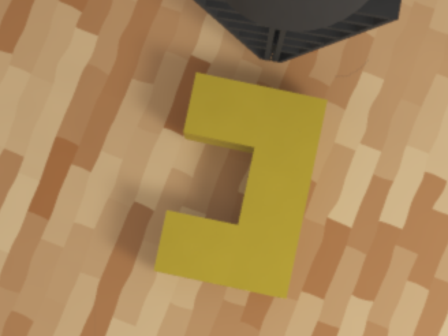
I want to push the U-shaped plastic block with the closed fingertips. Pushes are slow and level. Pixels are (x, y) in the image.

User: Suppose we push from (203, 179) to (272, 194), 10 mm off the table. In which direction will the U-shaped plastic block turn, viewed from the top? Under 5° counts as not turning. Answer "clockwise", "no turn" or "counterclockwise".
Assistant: no turn
